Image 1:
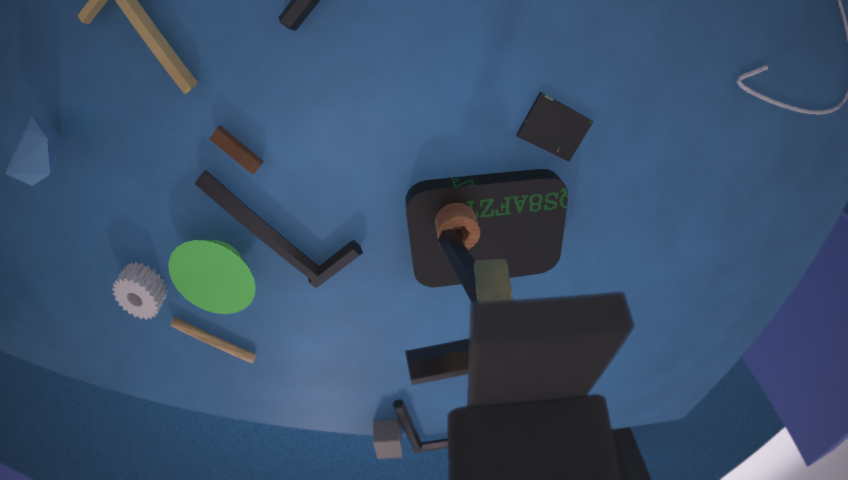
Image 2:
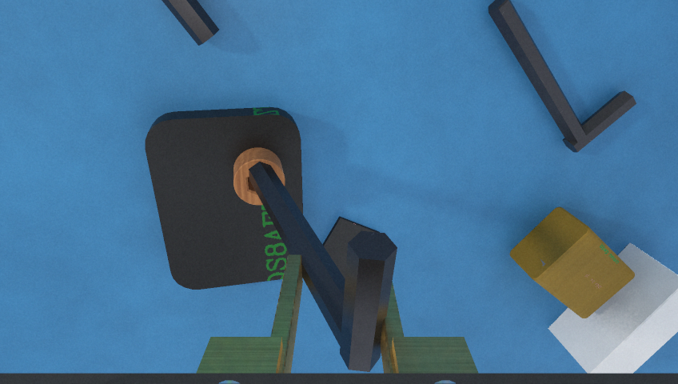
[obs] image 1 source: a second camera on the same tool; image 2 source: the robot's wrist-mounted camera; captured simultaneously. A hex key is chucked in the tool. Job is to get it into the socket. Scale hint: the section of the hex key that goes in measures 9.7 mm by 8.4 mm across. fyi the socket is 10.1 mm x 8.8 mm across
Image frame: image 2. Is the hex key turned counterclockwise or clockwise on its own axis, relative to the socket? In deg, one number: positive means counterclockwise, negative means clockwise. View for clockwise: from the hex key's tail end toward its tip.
0
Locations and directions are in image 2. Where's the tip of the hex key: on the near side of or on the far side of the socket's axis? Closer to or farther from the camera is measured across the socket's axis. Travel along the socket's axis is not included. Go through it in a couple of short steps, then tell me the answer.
Image 2: tip at (259, 171), socket at (259, 183)
Image 1: tip at (448, 237), socket at (459, 235)
Let g be the gap along the axis, d the offset away from image 2's camera, and s the offset to the right in image 2
s ≈ 0.5 mm
In image 2 it looks -4.3 mm out along the axis: 0.43 g + 0.9 d = -4.3
In image 1 it looks -0.3 mm out along the axis: 0.58 g + 0.11 d - 0.81 s = -0.3
Solving: g = 1.2 mm, d = -5.3 mm
Answer: Near side
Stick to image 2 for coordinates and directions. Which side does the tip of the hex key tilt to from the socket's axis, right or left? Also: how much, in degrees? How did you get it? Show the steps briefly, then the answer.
Tip at (259, 171)
50 mm back along its center line: (308, 253)
If it were straight, that would be at (269, 245)
The difference has a component of 38.3 px right
At about 3.54 px/mm, that's 38.3 / 3.54 = 10.8 mm
Its tail end leans asin(10.8 / 50) = 12° that way, so its tip points left
Answer: Left, 12°
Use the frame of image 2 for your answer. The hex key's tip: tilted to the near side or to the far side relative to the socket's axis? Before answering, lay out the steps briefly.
Tip at (259, 171)
50 mm back along its center line: (308, 253)
If it were straight, that would be at (269, 245)
The difference has a component of 16.7 px to the far side
At about 2.91 px/mm, that's 16.7 / 2.91 = 5.7 mm
Its tail end leans asin(5.7 / 50) = 7° that way, so its tip points to the near side
Answer: Near side
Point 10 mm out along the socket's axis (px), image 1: (462, 248)
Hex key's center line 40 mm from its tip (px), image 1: (471, 276)
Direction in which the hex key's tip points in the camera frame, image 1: [-0.17, -0.36, 0.92]
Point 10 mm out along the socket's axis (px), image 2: (261, 194)
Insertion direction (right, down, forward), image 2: [-0.21, -0.45, 0.87]
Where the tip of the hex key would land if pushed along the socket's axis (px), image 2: (259, 170)
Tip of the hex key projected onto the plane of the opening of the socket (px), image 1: (447, 236)
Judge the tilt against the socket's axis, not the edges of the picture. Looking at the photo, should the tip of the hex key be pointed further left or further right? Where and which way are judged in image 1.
It should be pointed further right.
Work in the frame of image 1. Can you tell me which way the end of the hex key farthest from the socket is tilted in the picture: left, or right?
Right
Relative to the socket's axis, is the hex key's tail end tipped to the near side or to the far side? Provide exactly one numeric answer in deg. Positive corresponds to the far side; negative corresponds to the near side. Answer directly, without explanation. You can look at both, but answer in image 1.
-12
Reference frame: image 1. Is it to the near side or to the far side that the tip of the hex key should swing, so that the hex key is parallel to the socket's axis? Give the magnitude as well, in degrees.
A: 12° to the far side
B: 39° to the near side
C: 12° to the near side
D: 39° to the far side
C
